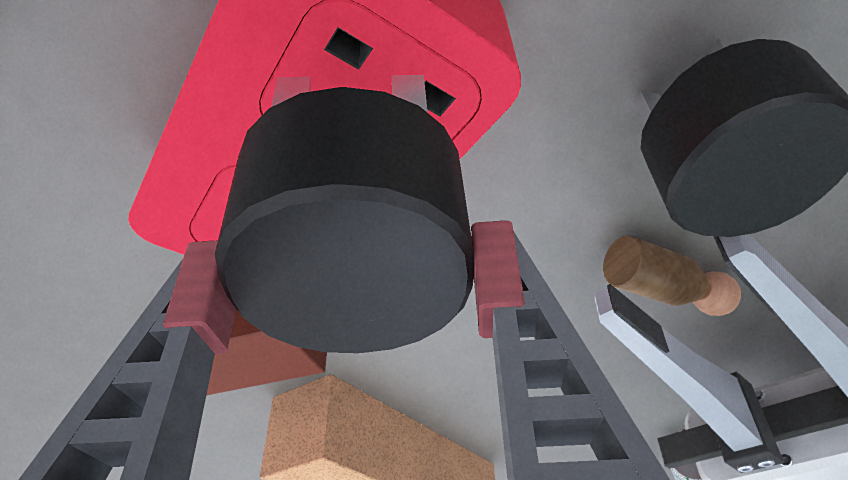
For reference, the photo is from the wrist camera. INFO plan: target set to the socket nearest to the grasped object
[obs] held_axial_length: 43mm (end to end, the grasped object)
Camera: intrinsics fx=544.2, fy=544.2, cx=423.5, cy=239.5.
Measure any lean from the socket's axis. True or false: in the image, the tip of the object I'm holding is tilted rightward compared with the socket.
False
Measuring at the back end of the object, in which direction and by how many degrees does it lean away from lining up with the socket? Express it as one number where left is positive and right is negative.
-2°
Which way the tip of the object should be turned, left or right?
It should be turned to the right.
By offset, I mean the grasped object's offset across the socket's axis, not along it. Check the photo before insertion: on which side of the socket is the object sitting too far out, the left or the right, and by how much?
The left, 3 mm
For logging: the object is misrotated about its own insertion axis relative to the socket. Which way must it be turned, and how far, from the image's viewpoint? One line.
clockwise 34 degrees
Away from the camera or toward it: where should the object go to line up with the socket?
Away from it
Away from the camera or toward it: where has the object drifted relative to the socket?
Toward it
